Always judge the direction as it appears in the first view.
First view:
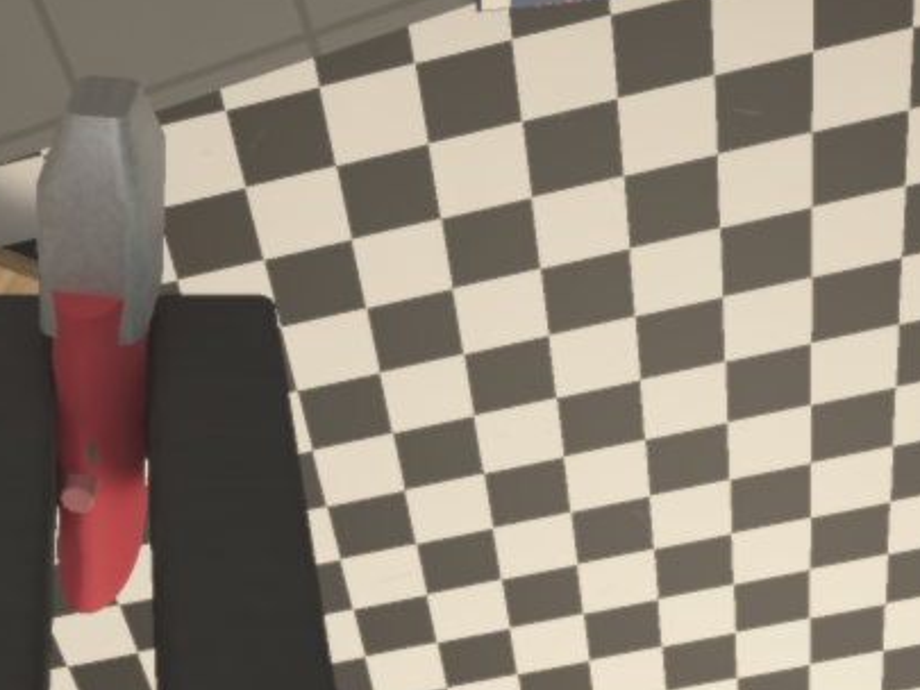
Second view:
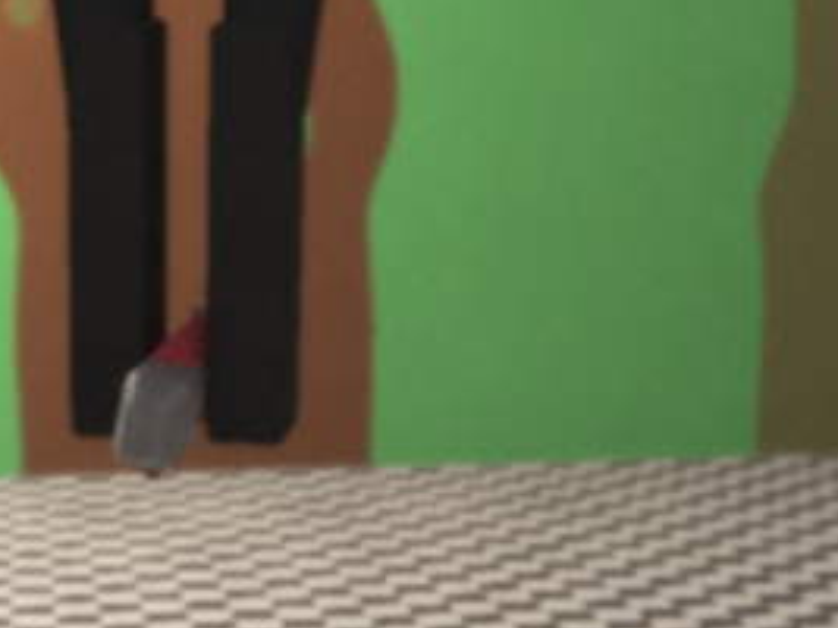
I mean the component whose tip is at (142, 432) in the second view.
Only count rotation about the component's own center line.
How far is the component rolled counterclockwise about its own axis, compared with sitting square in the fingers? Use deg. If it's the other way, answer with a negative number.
-11
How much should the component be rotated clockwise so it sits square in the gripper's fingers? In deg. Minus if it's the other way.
-11
